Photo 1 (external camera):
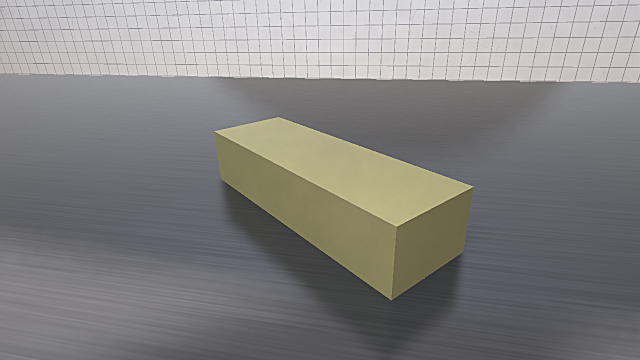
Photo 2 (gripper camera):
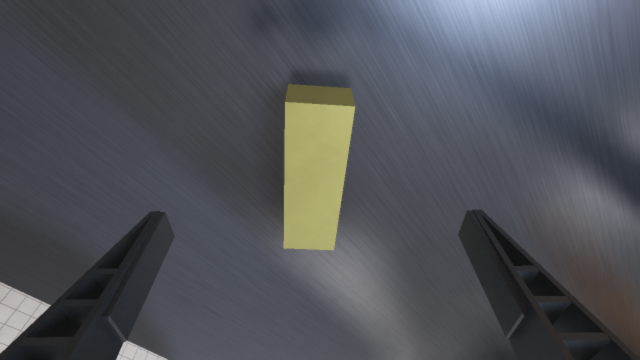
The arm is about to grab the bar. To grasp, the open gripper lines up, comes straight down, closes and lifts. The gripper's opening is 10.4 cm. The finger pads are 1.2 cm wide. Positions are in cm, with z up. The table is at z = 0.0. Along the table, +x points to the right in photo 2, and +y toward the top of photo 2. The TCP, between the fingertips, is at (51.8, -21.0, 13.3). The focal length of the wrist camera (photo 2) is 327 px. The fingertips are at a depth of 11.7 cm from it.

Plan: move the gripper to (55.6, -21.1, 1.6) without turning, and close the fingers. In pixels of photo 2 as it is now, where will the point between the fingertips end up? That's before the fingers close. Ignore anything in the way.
(375, 94)

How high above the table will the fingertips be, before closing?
1.6 cm

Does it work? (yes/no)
no

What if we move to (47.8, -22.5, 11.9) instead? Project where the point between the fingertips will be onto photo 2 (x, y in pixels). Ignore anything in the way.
(221, 224)

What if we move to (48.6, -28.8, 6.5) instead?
(269, 234)
